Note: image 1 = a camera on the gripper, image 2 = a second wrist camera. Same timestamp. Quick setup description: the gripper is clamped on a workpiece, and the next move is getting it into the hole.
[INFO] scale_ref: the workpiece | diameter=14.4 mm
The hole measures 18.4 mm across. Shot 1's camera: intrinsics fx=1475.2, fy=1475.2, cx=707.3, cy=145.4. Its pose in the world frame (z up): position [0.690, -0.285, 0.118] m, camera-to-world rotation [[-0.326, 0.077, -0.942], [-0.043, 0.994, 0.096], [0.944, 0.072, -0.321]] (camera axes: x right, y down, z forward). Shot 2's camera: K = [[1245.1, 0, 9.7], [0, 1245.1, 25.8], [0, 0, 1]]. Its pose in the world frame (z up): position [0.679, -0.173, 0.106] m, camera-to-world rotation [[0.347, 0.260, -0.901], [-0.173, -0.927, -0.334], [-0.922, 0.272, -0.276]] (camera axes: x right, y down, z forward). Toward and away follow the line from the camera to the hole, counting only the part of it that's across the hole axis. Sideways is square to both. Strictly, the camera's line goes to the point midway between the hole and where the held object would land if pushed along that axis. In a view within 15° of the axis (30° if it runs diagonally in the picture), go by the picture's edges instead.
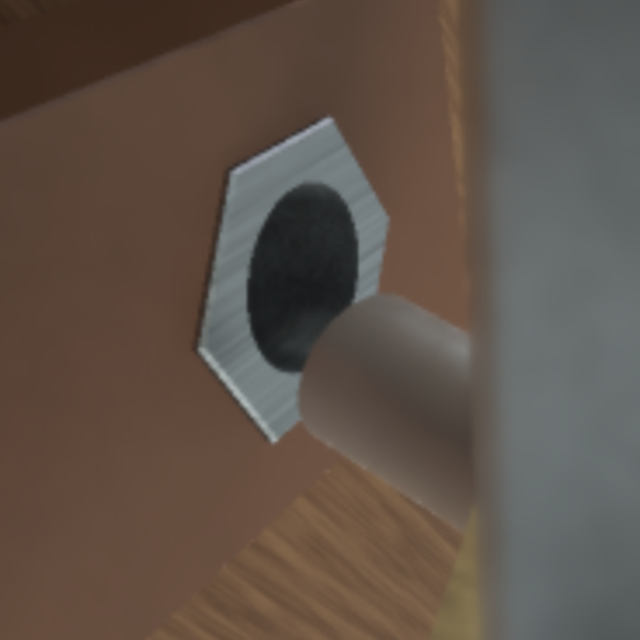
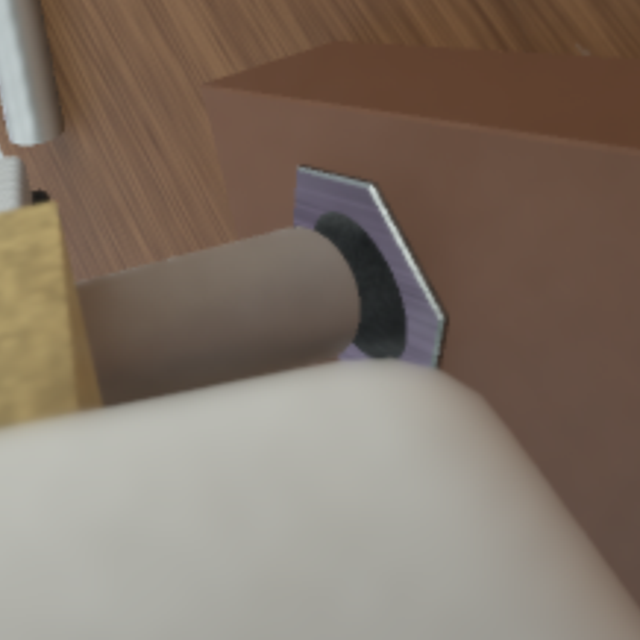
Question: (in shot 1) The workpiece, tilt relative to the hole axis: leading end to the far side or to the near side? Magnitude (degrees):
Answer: Far side, 10.3°
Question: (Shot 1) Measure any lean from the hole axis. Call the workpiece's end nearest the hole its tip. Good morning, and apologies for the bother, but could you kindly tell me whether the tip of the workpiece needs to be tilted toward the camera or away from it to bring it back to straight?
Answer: Toward
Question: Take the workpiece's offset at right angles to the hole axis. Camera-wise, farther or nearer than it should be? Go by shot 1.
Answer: Nearer
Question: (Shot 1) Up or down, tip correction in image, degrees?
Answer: Down 17.5°
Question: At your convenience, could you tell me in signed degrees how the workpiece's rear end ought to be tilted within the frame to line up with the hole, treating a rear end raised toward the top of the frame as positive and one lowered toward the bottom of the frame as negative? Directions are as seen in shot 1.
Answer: +17.5°
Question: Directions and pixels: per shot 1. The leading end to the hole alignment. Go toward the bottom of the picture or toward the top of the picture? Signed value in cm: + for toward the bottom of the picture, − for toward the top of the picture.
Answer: -0.76
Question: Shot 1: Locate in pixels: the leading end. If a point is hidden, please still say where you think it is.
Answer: (361,367)
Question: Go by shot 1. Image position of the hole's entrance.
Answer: (306,277)
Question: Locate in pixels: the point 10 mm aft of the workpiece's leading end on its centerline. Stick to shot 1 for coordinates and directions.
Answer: (439,414)
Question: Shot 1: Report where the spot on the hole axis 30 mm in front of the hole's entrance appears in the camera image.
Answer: (592,310)
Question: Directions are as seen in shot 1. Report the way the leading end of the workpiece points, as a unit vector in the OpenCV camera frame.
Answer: [-0.80, -0.33, 0.51]
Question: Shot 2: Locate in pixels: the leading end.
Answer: (307,292)
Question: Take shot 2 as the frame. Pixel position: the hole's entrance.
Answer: (357,287)
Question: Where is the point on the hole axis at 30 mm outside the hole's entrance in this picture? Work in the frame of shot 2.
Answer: (127,376)
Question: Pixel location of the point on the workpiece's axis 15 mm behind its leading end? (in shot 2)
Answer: (205,323)
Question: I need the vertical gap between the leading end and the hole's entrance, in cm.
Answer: 1.00 cm
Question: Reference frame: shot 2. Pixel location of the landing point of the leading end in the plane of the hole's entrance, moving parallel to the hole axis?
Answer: (384,262)
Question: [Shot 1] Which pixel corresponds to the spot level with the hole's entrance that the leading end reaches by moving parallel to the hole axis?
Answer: (267,354)
